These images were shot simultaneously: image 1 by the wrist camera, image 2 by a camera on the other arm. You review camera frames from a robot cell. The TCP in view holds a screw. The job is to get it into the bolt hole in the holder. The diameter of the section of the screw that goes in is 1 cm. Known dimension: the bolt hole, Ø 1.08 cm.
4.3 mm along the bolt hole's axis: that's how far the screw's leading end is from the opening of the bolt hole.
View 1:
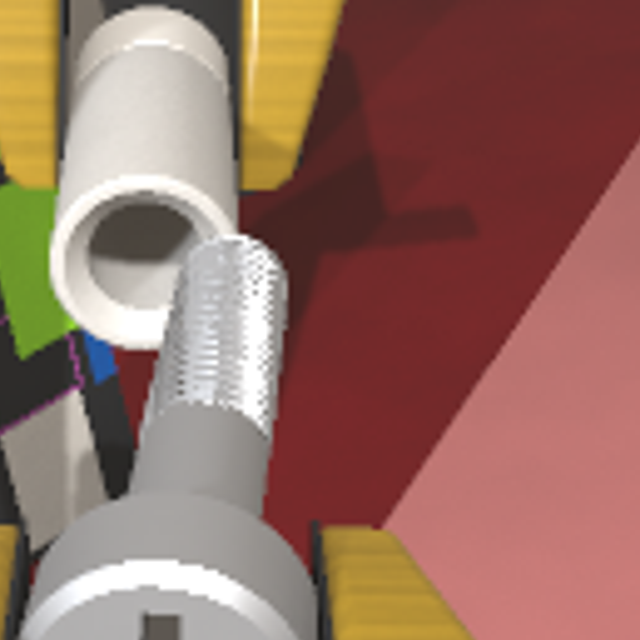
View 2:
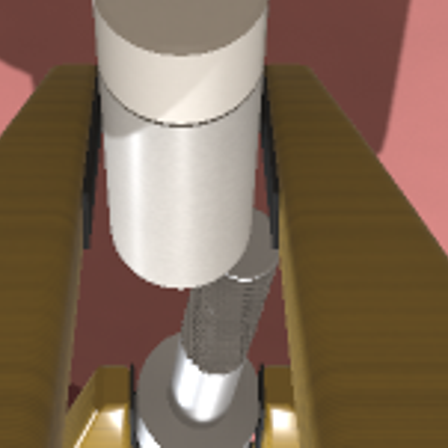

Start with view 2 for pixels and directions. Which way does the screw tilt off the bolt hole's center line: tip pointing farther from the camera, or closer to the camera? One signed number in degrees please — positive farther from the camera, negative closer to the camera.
0
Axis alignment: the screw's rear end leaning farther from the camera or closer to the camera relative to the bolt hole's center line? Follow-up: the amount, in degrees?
0°
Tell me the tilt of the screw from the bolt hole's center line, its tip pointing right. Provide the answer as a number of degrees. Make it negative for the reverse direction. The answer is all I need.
+6
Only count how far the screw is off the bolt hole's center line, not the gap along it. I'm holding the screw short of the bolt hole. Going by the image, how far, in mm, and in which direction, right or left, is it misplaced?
7.8 mm, right
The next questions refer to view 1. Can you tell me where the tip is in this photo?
(232, 283)
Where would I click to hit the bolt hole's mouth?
(145, 266)
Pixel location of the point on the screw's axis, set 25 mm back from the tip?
(207, 429)
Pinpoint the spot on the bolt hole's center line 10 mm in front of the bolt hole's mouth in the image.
(143, 318)
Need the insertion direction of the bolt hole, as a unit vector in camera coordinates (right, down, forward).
[0.00, -0.33, 0.94]
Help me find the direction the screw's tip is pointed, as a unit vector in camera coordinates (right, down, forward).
[0.10, -0.33, 0.94]
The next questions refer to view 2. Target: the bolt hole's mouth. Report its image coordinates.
(180, 219)
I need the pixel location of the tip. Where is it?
(243, 240)
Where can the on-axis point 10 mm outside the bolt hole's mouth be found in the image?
(180, 257)
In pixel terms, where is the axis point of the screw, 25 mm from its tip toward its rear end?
(218, 326)
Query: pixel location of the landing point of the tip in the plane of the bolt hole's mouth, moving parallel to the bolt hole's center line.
(244, 223)
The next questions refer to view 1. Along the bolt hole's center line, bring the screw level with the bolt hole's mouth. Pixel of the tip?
(231, 261)
